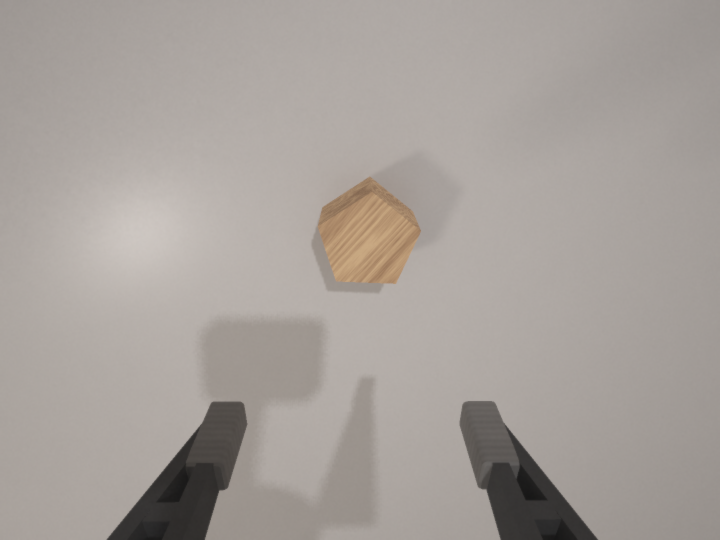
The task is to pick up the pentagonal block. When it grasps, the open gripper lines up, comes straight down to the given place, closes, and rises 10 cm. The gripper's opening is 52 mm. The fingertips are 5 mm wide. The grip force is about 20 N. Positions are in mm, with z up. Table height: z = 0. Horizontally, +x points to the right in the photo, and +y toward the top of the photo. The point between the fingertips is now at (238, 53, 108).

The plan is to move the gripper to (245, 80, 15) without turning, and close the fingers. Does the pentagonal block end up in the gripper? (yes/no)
no

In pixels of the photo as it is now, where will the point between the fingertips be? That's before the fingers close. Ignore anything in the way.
(370, 197)
